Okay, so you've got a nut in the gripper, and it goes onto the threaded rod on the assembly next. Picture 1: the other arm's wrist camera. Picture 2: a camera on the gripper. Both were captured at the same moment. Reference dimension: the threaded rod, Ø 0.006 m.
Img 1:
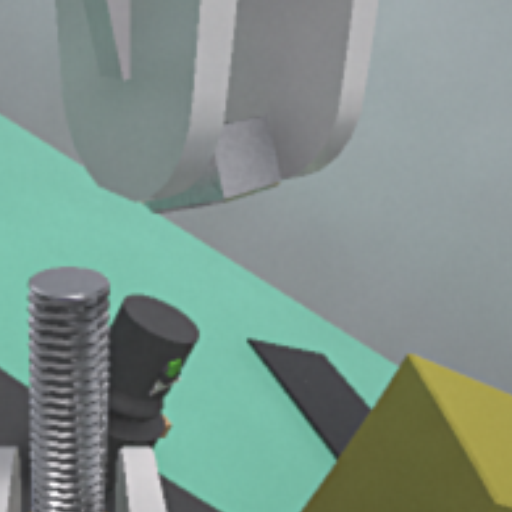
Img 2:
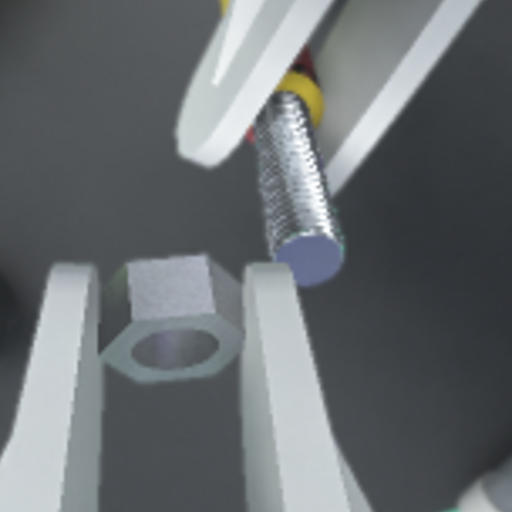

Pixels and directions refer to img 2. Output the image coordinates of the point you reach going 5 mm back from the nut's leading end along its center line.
(175, 348)
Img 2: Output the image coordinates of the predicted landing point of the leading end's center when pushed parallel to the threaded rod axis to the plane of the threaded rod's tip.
(167, 248)
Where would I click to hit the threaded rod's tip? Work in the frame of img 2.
(308, 260)
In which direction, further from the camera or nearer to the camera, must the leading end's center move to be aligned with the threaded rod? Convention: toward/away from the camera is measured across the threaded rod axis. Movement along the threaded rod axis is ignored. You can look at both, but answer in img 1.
nearer
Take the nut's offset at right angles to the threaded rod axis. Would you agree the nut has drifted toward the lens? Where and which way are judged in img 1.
No
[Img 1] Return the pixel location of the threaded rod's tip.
(68, 280)
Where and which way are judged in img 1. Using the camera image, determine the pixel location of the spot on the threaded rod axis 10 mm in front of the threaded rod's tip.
(69, 139)
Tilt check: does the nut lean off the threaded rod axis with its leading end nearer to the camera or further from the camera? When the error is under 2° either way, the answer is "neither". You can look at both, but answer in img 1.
nearer
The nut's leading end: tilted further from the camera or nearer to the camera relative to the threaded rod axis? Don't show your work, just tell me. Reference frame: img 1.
nearer
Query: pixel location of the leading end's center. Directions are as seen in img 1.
(211, 197)
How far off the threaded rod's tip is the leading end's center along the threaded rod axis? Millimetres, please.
5.0 mm
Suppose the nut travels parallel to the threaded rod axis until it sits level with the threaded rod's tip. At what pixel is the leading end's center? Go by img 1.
(207, 260)
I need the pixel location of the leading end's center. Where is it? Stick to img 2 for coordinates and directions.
(167, 290)
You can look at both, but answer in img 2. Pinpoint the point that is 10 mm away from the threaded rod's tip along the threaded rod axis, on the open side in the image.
(325, 348)
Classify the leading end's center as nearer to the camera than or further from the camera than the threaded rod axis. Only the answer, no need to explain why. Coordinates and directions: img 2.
nearer
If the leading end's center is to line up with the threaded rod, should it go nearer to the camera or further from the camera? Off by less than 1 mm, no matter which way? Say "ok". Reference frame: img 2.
further
